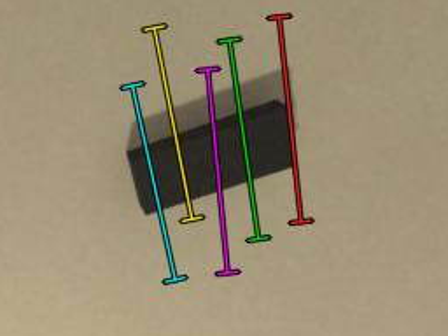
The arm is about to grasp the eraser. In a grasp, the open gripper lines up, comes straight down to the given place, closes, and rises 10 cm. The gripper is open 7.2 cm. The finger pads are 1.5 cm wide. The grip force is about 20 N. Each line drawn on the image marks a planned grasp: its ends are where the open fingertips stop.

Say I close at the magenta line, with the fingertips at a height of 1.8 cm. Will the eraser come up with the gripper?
No.
